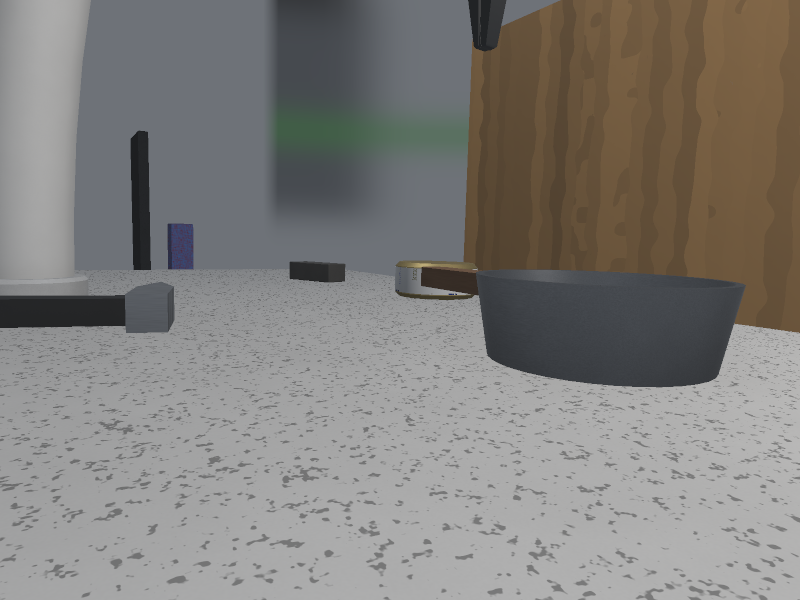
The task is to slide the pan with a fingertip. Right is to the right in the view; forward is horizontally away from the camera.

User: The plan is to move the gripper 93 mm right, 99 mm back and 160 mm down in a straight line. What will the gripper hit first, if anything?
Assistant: The pan
